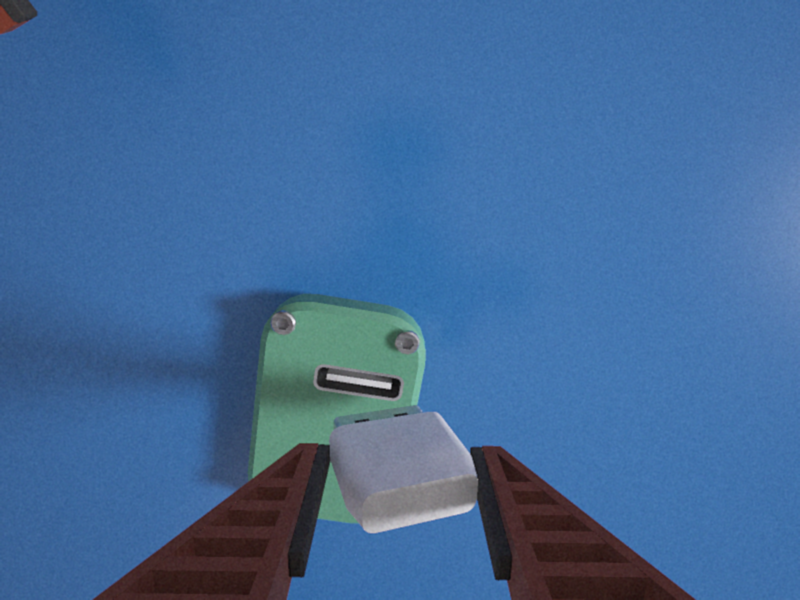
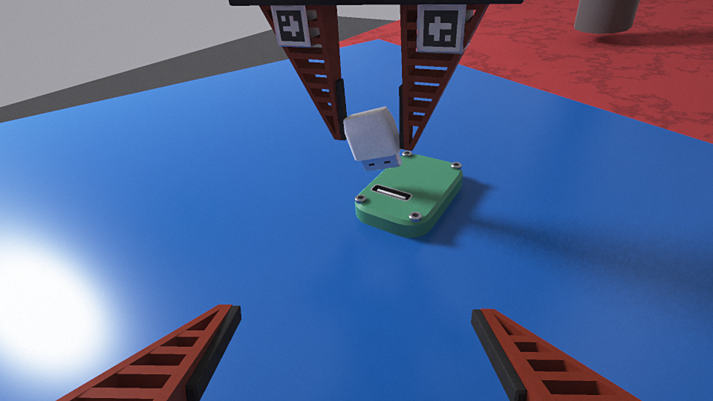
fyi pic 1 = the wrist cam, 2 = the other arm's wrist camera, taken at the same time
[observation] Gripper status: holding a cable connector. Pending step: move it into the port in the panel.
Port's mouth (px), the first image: (358, 382)

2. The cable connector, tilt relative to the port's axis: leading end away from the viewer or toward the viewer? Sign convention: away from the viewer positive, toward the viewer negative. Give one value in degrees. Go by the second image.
-10

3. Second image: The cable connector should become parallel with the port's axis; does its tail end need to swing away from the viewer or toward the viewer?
Toward
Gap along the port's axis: 12.0 mm

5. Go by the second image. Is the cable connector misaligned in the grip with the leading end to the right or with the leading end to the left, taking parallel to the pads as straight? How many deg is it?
Right, 19°

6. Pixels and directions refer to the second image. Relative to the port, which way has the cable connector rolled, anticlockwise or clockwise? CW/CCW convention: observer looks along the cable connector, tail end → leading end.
Anticlockwise
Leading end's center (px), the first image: (377, 419)
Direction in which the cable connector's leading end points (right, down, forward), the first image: [-0.32, -0.30, 0.90]
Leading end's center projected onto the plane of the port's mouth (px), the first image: (379, 395)
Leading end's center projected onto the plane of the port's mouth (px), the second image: (384, 187)
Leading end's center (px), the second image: (383, 167)

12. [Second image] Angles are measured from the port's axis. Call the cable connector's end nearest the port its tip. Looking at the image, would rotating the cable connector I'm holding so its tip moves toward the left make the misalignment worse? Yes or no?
No

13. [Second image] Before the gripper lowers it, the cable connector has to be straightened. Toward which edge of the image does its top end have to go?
Right

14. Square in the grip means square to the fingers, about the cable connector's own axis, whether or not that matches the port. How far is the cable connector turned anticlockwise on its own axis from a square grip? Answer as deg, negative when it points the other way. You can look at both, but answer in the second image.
0

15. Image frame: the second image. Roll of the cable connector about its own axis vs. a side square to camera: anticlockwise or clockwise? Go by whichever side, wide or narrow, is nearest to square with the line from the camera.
Clockwise
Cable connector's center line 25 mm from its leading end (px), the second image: (366, 120)
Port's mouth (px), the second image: (391, 192)

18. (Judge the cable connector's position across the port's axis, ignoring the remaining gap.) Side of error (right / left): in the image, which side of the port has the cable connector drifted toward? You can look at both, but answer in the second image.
Left

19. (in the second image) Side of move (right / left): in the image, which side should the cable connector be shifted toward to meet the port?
Right
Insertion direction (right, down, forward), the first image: [0.00, -0.27, 0.96]

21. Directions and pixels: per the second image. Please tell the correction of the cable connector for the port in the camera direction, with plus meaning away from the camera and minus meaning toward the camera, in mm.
-5.1 mm

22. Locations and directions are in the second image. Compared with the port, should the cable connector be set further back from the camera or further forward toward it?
Further forward
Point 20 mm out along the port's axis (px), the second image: (390, 158)
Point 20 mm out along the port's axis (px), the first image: (351, 423)
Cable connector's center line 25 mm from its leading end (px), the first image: (415, 490)

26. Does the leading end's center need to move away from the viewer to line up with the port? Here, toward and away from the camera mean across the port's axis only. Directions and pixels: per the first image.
No

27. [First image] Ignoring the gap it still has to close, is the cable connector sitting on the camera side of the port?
No
